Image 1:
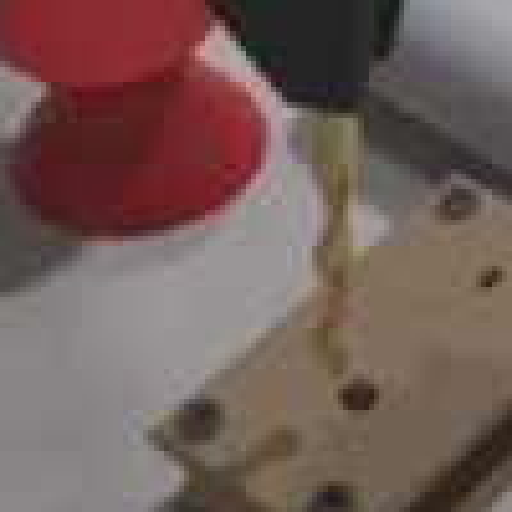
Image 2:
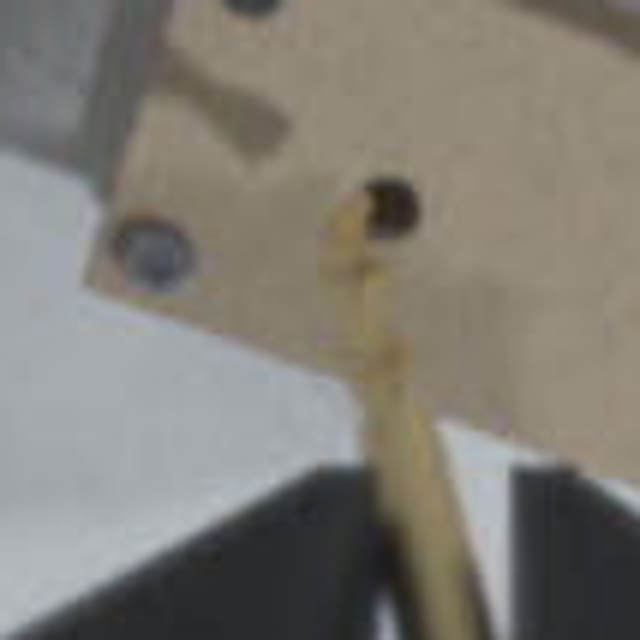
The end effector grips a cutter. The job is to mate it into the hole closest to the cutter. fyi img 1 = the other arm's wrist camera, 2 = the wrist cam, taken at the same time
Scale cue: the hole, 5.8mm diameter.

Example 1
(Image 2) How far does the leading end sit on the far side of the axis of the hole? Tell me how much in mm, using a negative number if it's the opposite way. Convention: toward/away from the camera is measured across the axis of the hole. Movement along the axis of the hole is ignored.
-1

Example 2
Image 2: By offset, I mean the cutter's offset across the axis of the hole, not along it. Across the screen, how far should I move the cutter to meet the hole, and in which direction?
3 mm to the right

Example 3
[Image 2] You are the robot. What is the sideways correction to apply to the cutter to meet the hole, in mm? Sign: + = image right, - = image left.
+3 mm

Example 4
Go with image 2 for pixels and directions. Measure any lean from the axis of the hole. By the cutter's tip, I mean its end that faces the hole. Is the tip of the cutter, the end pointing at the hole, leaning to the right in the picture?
No

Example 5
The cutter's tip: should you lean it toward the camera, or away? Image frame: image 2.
away

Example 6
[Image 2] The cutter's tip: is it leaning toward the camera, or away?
toward
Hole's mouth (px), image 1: (358, 396)
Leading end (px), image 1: (330, 367)
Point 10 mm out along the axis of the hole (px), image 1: (349, 347)
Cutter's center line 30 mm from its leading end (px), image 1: (334, 185)
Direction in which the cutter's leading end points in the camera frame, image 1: [-0.10, 0.80, 0.59]
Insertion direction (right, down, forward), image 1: [0.03, 0.71, 0.70]
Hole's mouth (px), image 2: (387, 210)
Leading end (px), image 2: (345, 219)
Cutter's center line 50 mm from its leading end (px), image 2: (432, 579)
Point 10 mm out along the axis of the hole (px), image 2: (379, 250)
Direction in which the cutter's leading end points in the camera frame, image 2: [-0.17, -0.52, 0.84]
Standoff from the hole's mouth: 8 mm
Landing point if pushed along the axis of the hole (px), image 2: (353, 186)
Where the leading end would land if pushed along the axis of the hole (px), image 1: (337, 408)

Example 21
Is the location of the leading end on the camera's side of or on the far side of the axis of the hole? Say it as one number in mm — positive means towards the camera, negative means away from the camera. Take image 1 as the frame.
1

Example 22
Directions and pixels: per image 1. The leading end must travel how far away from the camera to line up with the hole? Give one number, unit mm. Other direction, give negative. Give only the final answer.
1
